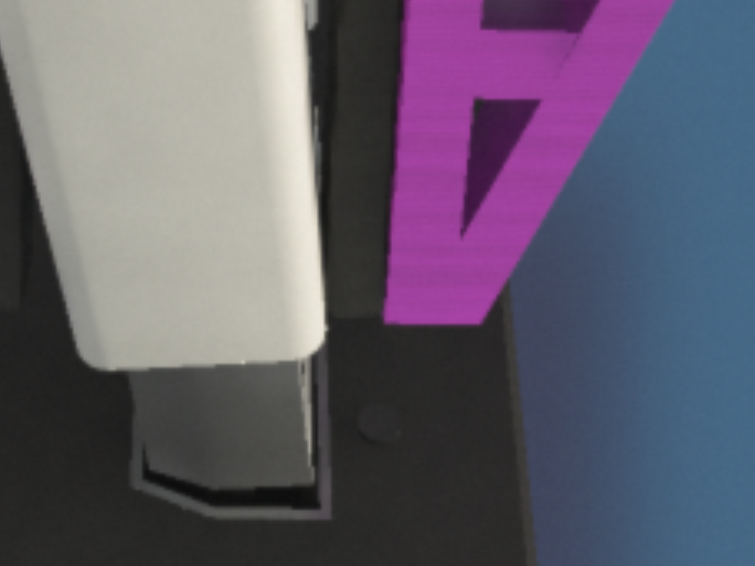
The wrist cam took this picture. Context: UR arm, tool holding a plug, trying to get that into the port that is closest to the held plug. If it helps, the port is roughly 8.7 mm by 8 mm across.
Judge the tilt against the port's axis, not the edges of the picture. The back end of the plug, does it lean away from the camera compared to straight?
Yes
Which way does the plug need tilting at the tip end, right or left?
Left
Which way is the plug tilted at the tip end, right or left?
Right
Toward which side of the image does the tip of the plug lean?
Right
